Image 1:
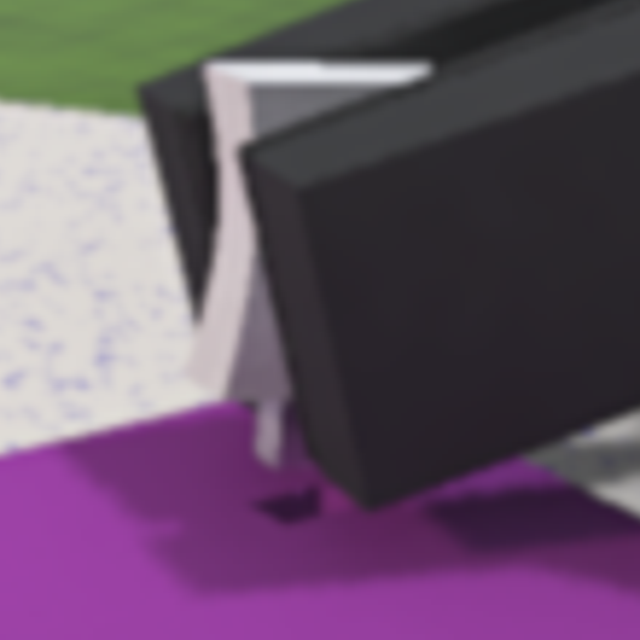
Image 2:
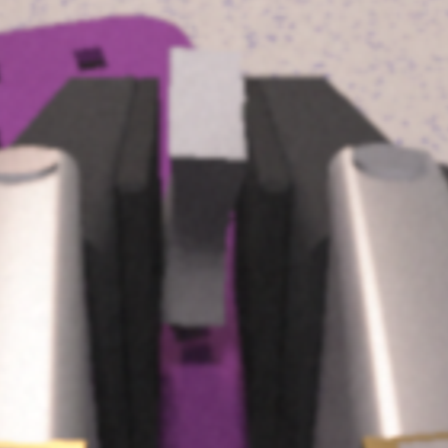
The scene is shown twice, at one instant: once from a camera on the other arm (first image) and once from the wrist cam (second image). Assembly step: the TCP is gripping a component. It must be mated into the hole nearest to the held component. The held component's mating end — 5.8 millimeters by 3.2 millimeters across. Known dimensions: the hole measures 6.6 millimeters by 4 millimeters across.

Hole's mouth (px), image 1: [304, 504]
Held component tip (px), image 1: [304, 460]
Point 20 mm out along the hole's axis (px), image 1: [321, 226]
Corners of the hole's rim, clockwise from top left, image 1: [248, 504], [321, 484], [359, 504], [286, 524]
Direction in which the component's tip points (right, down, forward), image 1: [-0.06, 0.98, 0.21]
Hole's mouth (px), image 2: [185, 318]
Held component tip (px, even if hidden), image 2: [187, 298]
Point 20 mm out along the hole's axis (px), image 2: [183, 176]
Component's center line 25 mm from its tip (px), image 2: [205, 115]
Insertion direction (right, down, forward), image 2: [0.01, 0.81, 0.58]
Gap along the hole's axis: 3.1 mm
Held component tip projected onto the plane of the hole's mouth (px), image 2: [187, 317]
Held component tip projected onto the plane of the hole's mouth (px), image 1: [301, 502]
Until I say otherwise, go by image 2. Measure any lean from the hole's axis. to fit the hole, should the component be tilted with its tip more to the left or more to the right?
right
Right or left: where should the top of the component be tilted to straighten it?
left
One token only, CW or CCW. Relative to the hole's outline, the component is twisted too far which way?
CW
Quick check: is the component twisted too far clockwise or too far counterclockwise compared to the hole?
clockwise
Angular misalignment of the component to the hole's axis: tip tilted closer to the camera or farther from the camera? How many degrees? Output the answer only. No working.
Farther, 3.6 degrees
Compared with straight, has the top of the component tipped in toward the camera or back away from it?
It has tipped 3.6 degrees in toward the camera.
